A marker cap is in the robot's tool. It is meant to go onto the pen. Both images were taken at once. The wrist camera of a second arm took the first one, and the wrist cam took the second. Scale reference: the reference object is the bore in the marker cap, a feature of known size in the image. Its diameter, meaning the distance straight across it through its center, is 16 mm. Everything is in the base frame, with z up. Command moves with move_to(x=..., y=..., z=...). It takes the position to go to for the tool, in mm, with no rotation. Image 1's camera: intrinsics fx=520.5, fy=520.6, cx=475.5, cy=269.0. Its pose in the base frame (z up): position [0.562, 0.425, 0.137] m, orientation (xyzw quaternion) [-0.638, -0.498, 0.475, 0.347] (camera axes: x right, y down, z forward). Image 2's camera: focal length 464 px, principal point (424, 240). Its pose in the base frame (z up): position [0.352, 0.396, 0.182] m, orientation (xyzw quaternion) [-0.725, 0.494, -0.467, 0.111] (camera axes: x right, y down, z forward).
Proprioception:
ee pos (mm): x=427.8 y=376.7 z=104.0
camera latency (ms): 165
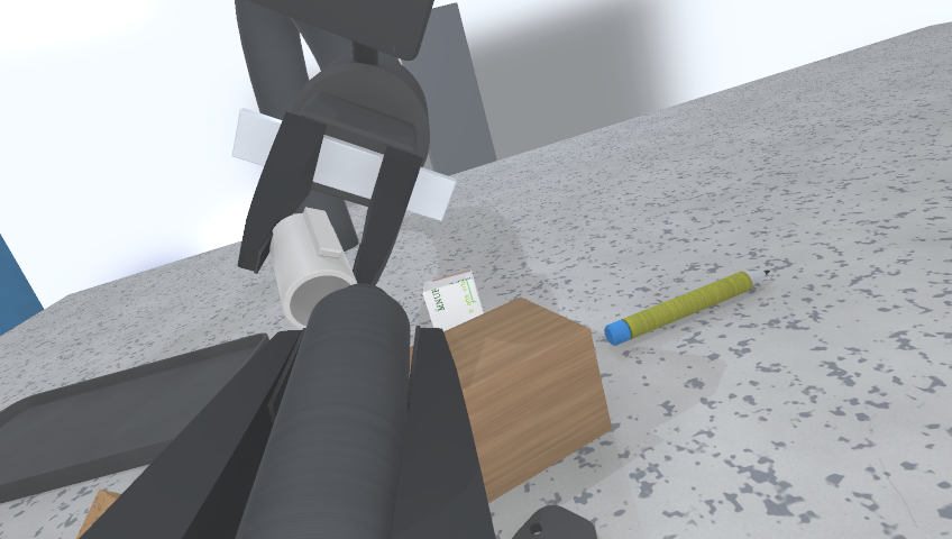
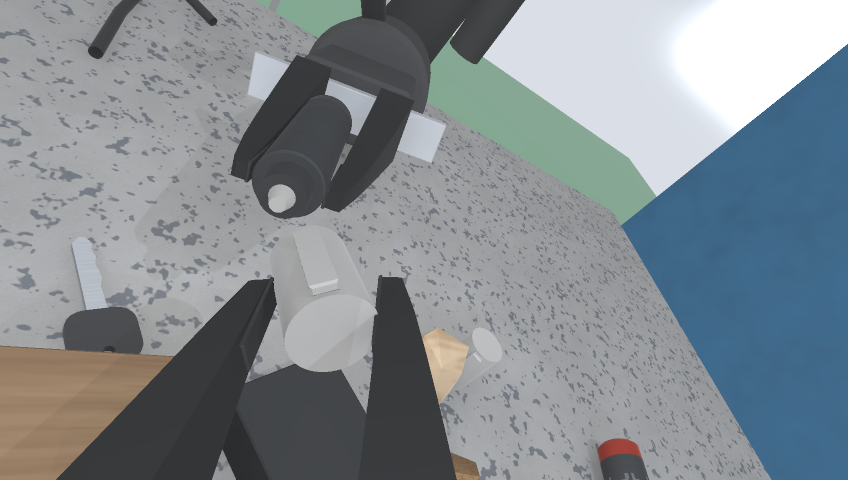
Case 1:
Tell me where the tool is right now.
x=427.8 y=376.7 z=104.0
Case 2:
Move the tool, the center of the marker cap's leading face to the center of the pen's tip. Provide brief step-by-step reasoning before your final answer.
Now at x=427.8 y=376.7 z=104.0
Move by x=10.4 y=13.2 z=1.7
x: 427.8 + 10.4 = 438.2
y: 376.7 + 13.2 = 389.9
z: 104.0 + 1.7 = 105.7
=> move_to(x=438.2, y=389.9, z=105.7)
